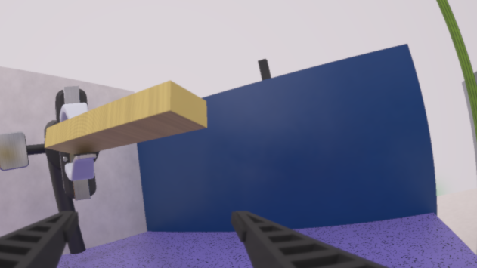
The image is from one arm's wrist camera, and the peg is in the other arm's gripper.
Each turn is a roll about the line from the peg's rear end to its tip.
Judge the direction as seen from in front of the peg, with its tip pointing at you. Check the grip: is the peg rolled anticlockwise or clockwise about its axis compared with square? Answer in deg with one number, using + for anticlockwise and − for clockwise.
-16

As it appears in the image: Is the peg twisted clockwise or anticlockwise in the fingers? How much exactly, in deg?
16° clockwise

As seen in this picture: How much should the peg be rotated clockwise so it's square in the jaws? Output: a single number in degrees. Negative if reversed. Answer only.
-16

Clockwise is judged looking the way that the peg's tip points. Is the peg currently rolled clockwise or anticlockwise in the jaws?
Anticlockwise
